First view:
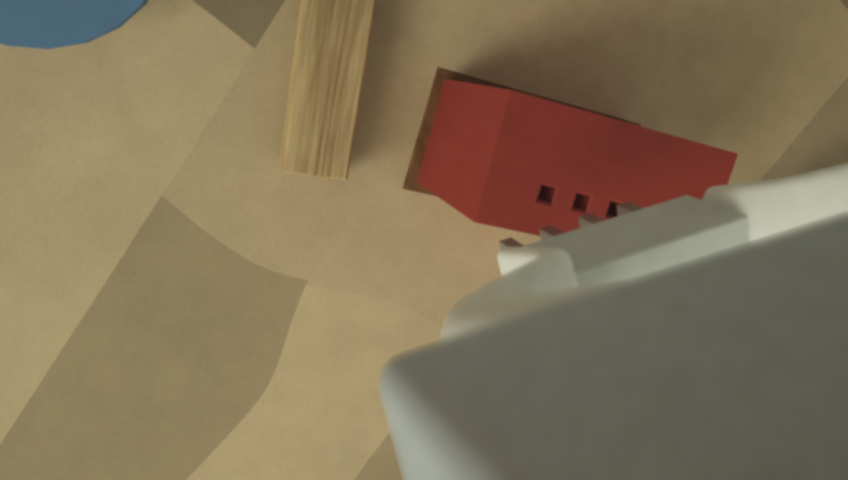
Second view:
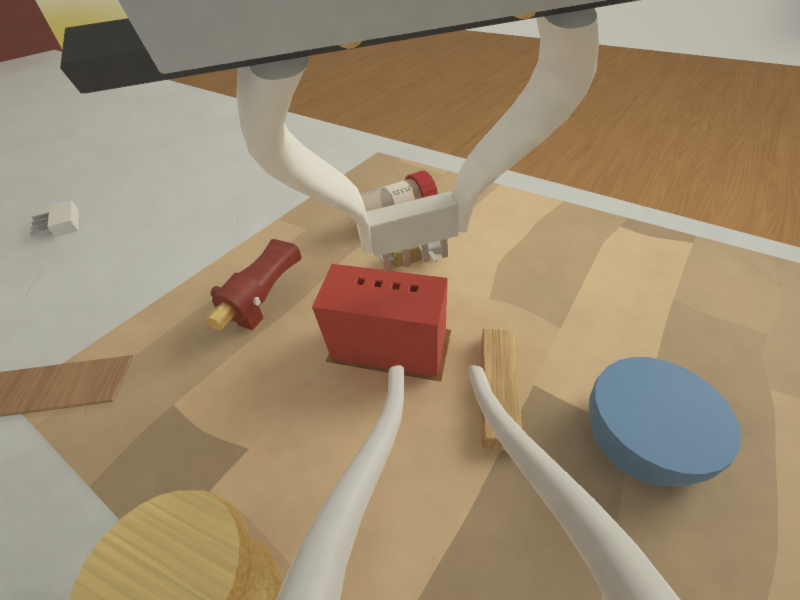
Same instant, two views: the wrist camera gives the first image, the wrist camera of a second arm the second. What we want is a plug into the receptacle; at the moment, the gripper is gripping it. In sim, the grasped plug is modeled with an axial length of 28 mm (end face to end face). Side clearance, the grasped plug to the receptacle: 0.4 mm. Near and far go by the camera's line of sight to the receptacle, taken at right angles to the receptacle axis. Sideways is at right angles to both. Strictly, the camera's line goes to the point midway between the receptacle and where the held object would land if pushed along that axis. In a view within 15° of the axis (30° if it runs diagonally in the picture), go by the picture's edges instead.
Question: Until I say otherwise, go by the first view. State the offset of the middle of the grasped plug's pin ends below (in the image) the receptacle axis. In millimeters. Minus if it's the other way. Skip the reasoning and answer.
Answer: 6
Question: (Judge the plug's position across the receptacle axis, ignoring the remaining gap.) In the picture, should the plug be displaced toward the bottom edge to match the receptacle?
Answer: No
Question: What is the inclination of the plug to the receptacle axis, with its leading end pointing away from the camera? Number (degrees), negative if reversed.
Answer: -2.5
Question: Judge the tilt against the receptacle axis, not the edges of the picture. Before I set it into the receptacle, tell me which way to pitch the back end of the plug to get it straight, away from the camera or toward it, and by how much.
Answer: Toward the camera by 2.5°
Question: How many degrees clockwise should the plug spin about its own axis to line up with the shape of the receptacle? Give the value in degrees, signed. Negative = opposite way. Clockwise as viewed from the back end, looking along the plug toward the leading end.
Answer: 27.0
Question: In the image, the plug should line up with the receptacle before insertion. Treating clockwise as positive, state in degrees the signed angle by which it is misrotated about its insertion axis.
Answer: -27.0°
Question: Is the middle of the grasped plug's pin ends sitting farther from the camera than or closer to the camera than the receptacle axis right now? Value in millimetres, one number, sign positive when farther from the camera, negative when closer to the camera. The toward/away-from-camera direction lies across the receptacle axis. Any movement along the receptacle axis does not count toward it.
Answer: -12
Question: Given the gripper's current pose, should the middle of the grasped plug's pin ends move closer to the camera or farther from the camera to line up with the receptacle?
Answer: Farther
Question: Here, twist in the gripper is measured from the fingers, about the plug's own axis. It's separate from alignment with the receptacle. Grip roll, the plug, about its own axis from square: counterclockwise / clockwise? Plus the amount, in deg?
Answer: 0.0°
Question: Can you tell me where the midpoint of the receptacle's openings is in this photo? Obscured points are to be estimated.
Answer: (599, 206)
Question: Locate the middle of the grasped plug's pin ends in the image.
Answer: (565, 226)
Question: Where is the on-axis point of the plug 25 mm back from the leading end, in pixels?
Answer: (647, 269)
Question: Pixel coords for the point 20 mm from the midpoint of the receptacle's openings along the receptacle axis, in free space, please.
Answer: (655, 231)
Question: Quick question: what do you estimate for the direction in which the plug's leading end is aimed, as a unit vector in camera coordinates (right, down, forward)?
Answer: [-0.31, -0.27, 0.91]
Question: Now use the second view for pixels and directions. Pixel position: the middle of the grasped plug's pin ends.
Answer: (416, 262)
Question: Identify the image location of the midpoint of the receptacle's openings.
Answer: (386, 284)
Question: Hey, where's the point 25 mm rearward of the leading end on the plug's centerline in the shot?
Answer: (411, 213)
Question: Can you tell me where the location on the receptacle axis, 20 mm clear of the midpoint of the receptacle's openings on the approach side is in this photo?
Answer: (381, 251)
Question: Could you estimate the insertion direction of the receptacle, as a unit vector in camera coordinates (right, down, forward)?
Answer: [0.07, 0.63, 0.77]
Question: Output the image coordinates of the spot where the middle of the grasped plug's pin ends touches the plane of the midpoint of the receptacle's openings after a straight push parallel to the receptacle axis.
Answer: (417, 282)
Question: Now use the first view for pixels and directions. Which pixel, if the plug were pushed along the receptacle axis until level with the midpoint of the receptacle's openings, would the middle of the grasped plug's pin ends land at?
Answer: (538, 212)
